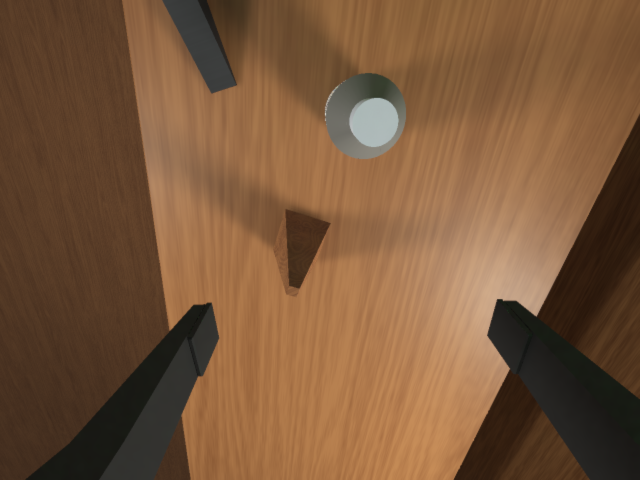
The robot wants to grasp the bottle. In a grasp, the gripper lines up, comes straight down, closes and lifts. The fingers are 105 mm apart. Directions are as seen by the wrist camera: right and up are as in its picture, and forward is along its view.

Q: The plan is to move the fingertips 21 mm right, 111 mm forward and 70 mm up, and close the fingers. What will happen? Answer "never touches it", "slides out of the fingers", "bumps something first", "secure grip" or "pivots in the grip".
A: never touches it

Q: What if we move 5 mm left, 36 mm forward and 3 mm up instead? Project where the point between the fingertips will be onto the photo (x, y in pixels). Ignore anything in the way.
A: (335, 294)

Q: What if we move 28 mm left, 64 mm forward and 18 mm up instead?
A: (294, 261)

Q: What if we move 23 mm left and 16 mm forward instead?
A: (296, 309)

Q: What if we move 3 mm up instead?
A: (352, 311)

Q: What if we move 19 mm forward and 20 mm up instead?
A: (348, 262)

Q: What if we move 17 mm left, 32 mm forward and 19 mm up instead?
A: (309, 261)

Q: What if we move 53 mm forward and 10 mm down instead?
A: (343, 311)

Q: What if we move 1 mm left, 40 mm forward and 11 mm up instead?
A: (342, 278)
